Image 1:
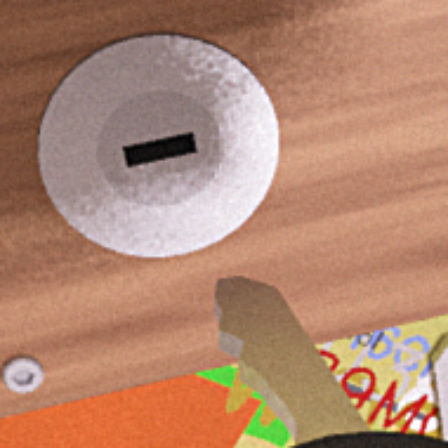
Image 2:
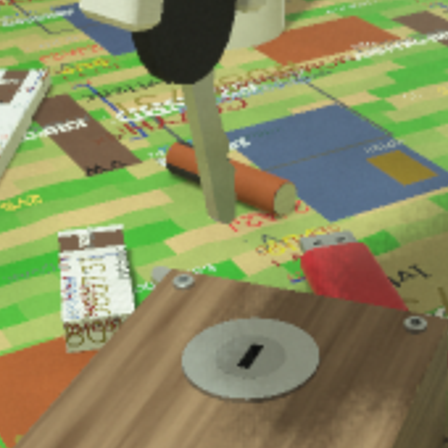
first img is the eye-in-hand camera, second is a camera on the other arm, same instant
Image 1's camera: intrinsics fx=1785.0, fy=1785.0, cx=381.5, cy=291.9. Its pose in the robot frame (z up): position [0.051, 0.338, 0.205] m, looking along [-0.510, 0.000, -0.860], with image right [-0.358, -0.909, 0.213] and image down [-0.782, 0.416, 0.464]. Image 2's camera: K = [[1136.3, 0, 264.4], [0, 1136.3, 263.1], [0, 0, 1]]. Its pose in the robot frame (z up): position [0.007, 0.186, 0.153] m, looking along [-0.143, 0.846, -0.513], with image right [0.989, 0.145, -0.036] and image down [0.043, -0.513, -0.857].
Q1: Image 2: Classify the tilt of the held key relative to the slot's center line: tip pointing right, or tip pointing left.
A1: right

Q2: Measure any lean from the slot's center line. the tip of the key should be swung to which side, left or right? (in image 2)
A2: left

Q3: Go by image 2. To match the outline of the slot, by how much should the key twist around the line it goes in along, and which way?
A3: Anticlockwise, 9°.

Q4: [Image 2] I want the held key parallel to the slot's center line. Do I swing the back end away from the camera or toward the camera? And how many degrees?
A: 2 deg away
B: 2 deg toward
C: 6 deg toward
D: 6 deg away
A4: D

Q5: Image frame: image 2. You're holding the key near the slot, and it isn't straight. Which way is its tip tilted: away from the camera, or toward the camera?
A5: away

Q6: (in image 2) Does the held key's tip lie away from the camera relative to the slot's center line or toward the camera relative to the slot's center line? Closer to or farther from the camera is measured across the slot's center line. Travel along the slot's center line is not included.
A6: toward

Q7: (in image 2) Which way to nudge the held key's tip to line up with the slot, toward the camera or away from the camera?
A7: away

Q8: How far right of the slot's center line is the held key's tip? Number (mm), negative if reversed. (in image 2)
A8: -2.7

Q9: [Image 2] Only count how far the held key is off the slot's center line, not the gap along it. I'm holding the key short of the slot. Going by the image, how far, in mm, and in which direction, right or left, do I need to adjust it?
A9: 2.7 mm, right
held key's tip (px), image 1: x=228, y=287
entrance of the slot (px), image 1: x=160, y=149
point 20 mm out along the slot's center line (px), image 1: x=182, y=232
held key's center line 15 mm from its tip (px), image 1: x=279, y=369
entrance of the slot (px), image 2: x=250, y=356
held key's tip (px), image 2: x=227, y=220
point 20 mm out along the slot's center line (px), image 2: x=245, y=262
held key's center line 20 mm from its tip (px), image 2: x=207, y=117
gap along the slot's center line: 29.7 mm
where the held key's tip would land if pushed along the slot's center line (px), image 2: x=235, y=363
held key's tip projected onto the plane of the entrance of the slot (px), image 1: x=189, y=158

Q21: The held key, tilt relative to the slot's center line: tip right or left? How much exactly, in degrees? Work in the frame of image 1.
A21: left, 8 deg

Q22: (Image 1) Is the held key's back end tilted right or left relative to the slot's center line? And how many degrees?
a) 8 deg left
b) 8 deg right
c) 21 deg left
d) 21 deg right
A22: b
